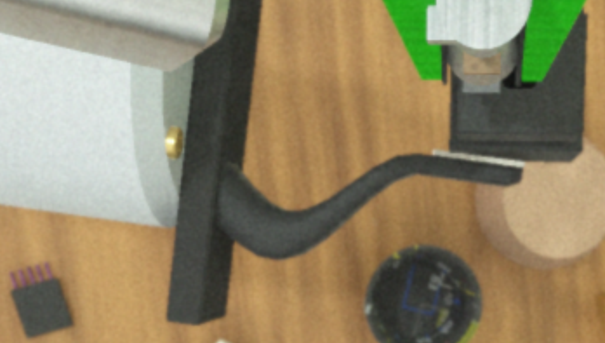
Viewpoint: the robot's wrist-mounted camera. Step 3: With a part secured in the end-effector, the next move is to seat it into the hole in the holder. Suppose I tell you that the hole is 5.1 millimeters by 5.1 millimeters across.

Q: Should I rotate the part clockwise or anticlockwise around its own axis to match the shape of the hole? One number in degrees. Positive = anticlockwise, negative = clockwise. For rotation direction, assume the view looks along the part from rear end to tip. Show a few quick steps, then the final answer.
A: Across its tip, its midline runs from (468, 77) to (494, 78)
Matched to the hole, that would run from (468, 77) to (494, 78)
So it's rolled about 0°
Answer: 0
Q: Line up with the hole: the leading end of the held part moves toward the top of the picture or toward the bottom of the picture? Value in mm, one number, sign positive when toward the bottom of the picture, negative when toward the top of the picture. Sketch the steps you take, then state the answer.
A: Tip at (481, 78), hole at (519, 71)
Gap along the axis ≈ 0.2 mm
Pushed straight in, it lands at (481, 78)
Its miss has a component of 6.6 px toward the bottom of the picture
Scale that way ≈ 6.85 px/mm
Offset = 6.6 / 6.85 = 1.0 mm
Answer: -1.0
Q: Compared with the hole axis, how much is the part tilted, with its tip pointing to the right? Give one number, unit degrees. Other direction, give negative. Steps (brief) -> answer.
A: Tip at (481, 78)
30 mm back along its center line: (482, 38)
If it were straight, that would be at (481, 38)
The difference has a component of 1.6 px to the right
At about 8.28 px/mm, that's 1.6 / 8.28 = 0.2 mm
Its rear end leans asin(0.2 / 30) = 0° that way
Answer: 0
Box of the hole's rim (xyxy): [502, 53, 537, 89]
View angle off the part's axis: 9°
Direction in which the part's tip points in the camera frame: [0.06, -0.11, 0.99]
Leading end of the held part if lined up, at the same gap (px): (519, 71)
